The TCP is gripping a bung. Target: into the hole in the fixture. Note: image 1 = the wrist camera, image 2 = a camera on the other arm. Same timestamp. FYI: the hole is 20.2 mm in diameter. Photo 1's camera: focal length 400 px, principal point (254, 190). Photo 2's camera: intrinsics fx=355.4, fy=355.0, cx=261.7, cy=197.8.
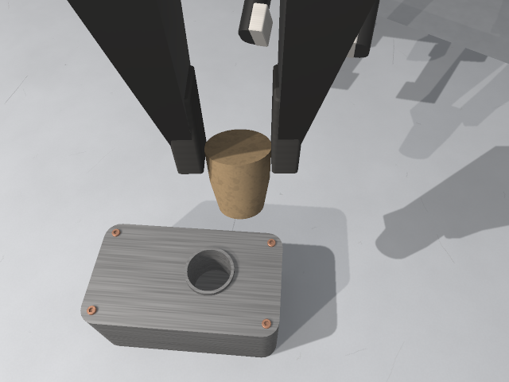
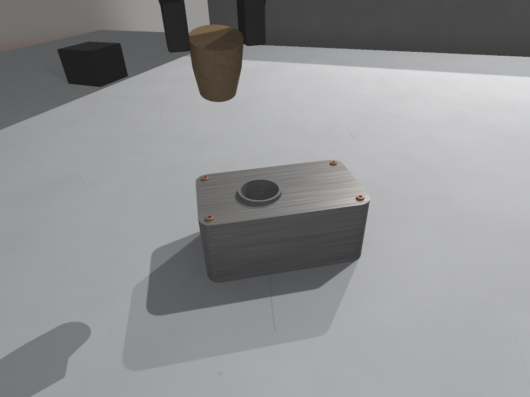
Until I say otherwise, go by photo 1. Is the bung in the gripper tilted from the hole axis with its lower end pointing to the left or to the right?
left

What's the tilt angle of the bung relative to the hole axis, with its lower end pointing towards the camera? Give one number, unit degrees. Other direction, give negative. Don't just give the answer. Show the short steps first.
Lower end at (241, 203)
20 mm back along its center line: (238, 155)
If it were straight, that would be at (238, 168)
The difference has a component of 14.8 px further from the camera
At about 2.52 px/mm, that's 14.8 / 2.52 = 5.9 mm
Its tail end leans asin(5.9 / 20) = 17° that way, so its lower end points nearer to the camera
Answer: 17

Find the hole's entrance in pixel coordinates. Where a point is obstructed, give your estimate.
(209, 269)

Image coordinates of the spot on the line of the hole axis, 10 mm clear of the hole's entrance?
(206, 260)

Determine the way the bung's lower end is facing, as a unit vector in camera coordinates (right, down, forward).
[0.03, 0.79, 0.62]

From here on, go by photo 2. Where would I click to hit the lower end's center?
(218, 91)

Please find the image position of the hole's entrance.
(259, 189)

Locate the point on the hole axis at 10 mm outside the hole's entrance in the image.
(259, 172)

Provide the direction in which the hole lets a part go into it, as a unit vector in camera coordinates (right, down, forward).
[0.03, 0.83, 0.55]

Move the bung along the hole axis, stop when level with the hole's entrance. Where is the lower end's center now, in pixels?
(228, 195)

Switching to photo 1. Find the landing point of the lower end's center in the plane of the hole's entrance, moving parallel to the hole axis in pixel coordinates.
(246, 267)

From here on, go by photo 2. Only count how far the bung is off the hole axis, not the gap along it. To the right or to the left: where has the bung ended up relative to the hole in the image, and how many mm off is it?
To the left, 16.4 mm
